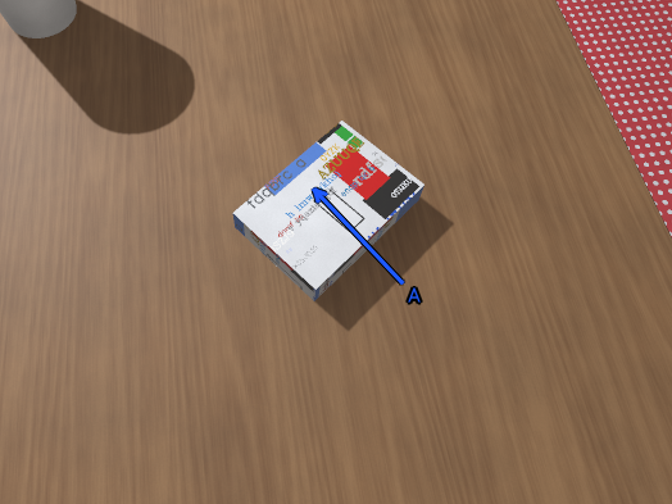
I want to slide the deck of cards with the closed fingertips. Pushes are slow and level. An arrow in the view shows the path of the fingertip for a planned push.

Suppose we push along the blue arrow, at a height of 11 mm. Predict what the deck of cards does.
It slides along with almost no turn.
